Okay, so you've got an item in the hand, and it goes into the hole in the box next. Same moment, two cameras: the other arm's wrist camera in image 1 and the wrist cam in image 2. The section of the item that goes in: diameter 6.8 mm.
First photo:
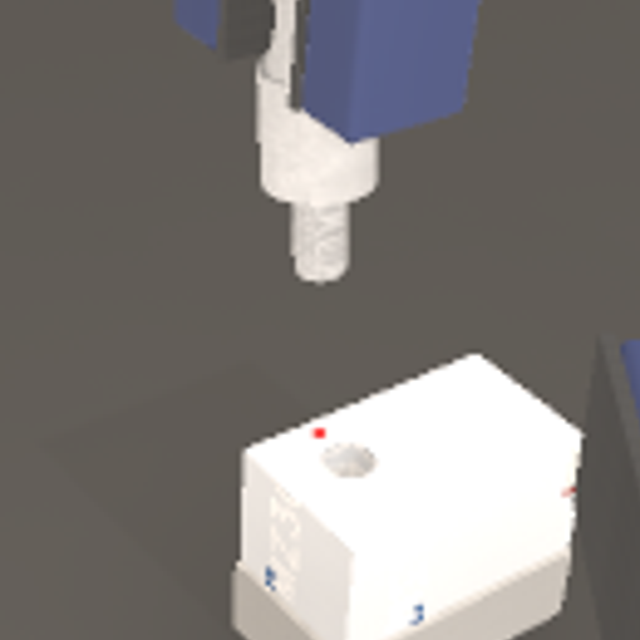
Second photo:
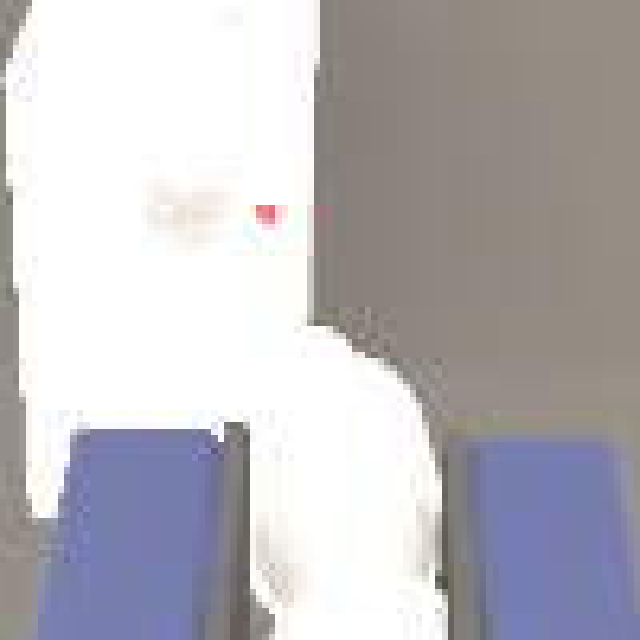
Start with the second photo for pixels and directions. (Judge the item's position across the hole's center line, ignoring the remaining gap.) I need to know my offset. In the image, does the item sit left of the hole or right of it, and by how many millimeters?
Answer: Right of it, 11 mm
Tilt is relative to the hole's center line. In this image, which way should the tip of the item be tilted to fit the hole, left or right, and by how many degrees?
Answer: Right, 6 degrees
